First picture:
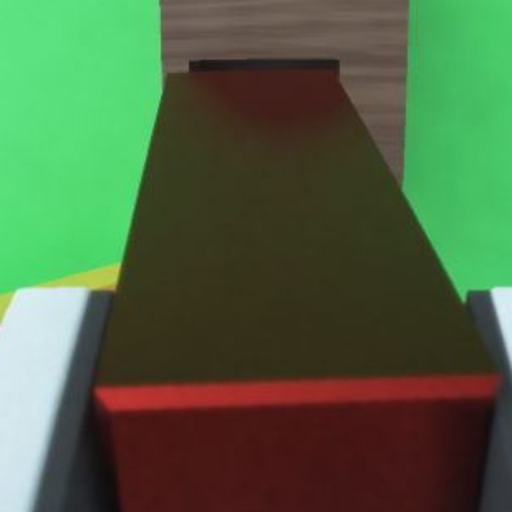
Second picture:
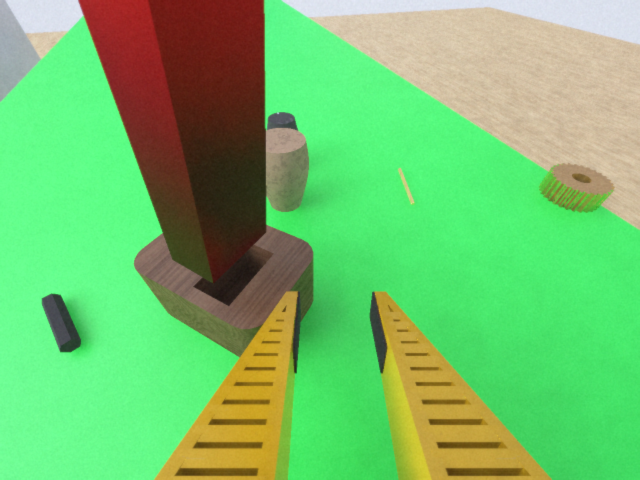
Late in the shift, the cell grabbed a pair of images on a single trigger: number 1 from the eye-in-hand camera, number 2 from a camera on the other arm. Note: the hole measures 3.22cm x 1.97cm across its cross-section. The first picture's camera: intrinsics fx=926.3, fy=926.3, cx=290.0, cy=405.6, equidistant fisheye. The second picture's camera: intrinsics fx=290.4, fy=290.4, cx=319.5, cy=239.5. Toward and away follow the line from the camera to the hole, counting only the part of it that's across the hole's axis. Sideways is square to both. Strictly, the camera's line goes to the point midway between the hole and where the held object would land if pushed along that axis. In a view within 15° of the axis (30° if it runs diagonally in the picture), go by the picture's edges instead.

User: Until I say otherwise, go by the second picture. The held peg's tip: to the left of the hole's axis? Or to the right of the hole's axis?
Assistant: left
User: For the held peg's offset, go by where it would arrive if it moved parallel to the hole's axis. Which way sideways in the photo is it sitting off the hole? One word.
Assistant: left
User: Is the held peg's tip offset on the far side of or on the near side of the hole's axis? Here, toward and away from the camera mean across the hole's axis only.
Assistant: near side
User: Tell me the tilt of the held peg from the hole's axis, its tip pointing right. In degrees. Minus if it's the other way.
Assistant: -6.3
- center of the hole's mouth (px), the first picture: (264, 103)
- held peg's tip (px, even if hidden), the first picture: (250, 116)
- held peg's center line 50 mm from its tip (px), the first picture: (261, 200)
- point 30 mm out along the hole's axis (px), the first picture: (260, 128)
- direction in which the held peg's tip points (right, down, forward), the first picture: [-0.07, -0.53, 0.84]
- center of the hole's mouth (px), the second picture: (235, 269)
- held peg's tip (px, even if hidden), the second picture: (223, 247)
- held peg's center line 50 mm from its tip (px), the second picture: (203, 126)
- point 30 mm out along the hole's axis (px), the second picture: (219, 220)
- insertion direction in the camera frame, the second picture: [-0.01, 0.68, 0.73]
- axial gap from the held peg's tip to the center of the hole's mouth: 17 mm
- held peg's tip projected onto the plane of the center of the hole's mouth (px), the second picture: (232, 272)
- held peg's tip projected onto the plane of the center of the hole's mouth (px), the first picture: (253, 103)
